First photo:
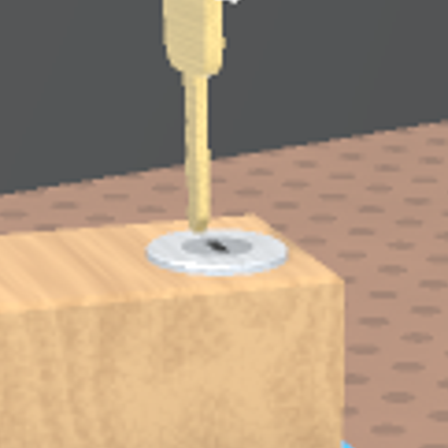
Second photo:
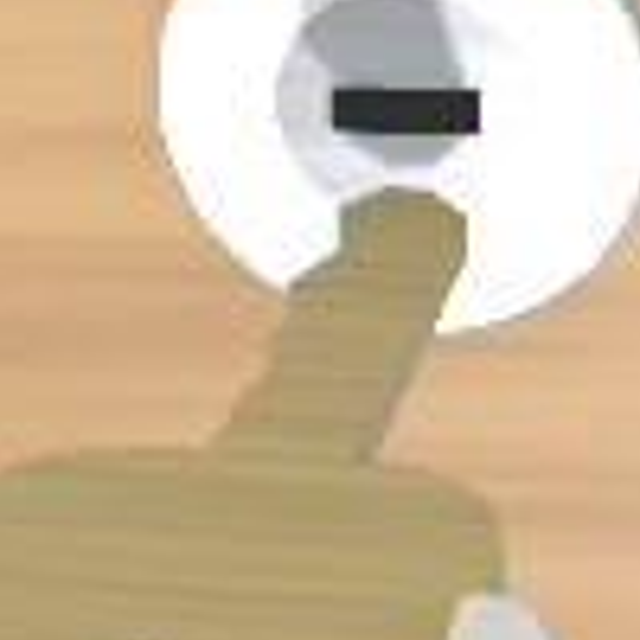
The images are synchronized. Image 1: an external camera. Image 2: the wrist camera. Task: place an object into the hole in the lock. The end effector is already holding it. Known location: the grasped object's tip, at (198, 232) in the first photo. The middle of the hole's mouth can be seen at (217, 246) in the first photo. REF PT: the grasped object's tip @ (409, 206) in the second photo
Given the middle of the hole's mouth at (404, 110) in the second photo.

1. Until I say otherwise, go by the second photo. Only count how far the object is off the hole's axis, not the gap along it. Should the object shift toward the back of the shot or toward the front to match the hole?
Toward the front
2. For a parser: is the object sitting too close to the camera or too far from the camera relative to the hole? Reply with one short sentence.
It is too far from the camera.
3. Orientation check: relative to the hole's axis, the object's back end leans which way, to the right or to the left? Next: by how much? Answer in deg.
5° left
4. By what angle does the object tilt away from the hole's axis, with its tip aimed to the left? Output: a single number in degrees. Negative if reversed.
-5
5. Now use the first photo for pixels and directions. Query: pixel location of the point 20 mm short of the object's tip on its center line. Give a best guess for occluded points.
(195, 123)
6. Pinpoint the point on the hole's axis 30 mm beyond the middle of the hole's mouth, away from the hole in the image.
(217, 87)
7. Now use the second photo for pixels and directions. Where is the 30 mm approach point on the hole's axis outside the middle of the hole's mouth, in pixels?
(318, 386)
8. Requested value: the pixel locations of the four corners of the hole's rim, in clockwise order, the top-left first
(328, 86), (478, 89), (481, 135), (331, 132)
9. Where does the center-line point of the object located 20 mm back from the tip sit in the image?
(315, 387)
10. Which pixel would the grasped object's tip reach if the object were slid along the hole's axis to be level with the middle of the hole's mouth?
(417, 180)
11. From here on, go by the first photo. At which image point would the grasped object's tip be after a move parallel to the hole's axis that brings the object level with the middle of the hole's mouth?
(198, 249)
